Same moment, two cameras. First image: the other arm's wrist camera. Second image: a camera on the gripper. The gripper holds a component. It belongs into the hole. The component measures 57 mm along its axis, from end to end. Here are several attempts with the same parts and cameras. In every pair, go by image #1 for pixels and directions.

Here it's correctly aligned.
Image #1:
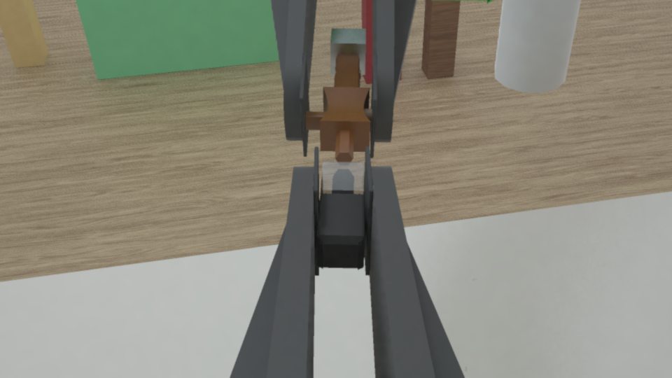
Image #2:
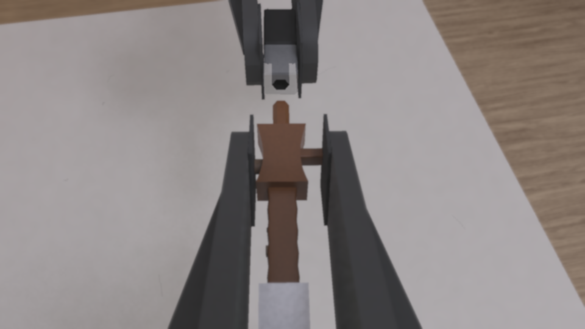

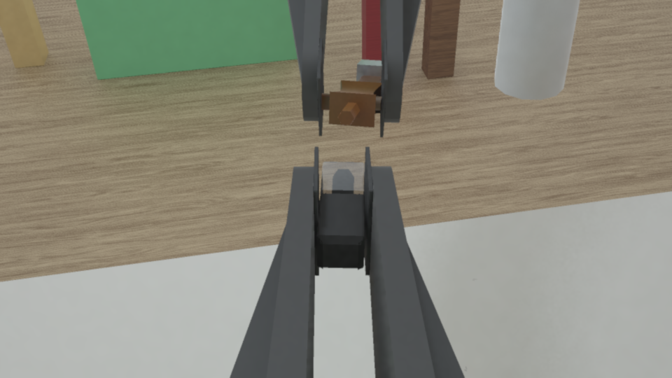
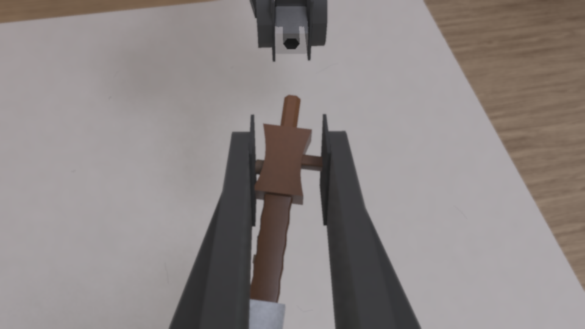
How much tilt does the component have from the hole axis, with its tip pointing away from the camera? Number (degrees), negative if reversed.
-17.3

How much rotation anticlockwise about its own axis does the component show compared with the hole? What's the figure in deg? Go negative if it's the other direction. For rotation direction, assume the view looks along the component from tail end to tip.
0.0

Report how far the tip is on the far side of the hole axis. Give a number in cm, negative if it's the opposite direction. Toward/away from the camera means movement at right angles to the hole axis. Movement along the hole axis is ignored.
-0.2
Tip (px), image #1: (346, 117)
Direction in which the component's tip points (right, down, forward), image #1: [-0.17, 0.32, -0.93]

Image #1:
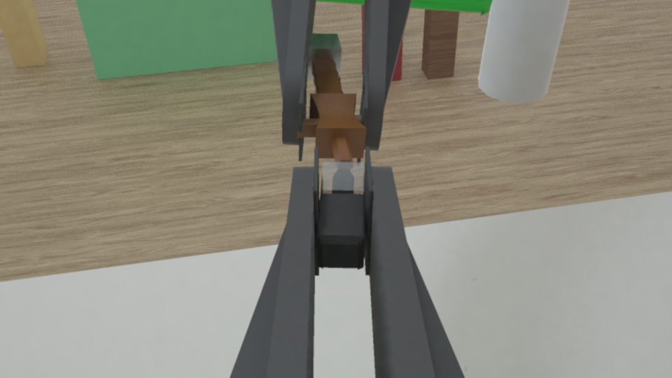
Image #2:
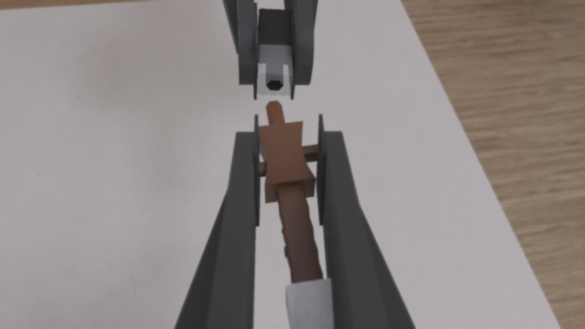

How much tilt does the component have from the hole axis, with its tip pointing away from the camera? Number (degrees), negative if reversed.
0.1

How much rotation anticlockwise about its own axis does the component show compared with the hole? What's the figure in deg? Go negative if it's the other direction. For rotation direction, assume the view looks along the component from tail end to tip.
3.4

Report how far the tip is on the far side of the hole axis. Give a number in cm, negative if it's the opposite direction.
0.1
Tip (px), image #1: (345, 166)
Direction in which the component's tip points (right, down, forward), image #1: [0.11, 0.60, -0.79]

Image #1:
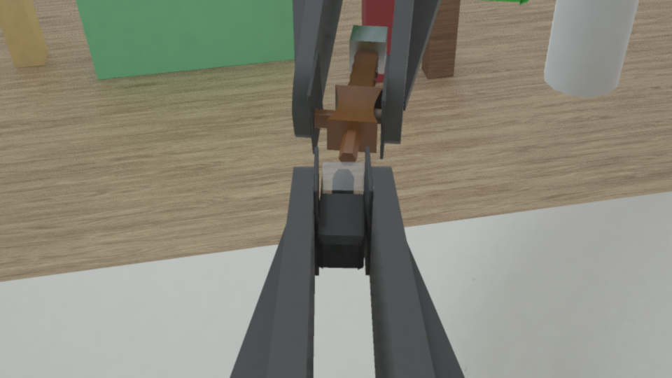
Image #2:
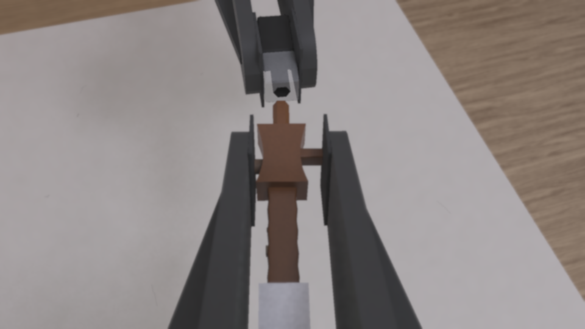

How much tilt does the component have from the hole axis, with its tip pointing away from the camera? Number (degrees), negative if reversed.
0.7

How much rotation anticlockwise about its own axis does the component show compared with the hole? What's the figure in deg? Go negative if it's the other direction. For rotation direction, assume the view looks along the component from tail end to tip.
-0.2

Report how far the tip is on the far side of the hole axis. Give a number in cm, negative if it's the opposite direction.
-0.1
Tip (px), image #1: (347, 159)
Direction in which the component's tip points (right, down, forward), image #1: [-0.12, 0.60, -0.79]

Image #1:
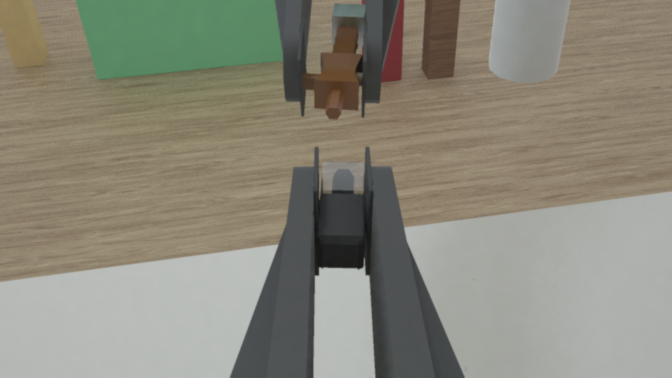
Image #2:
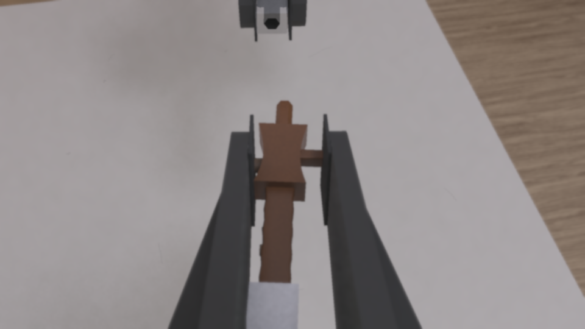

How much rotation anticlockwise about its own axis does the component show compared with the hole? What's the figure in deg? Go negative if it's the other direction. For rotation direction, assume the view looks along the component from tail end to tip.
0.0

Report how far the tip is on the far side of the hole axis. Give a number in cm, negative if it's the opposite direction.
0.1
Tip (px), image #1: (333, 113)
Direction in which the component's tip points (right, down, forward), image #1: [-0.09, 0.60, -0.80]
